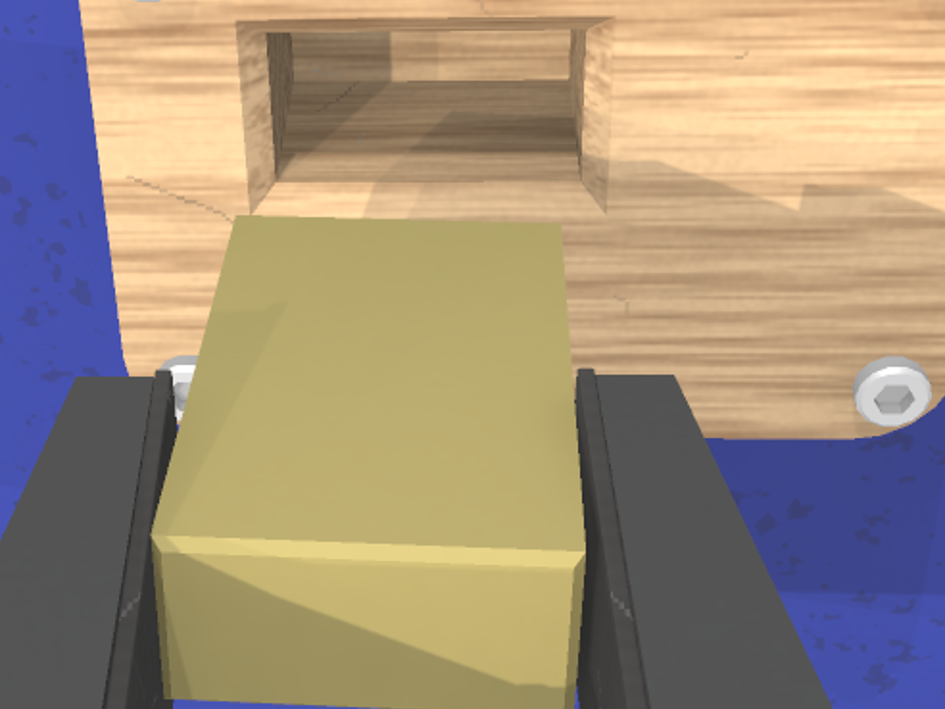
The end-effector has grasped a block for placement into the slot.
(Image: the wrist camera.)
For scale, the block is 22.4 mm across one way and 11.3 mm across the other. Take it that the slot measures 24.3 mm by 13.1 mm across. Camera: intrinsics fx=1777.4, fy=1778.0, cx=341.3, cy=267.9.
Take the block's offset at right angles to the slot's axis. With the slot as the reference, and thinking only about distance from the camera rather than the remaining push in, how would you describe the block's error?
Further from the camera than the target
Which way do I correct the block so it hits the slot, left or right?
right
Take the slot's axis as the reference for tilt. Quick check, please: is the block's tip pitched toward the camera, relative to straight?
No
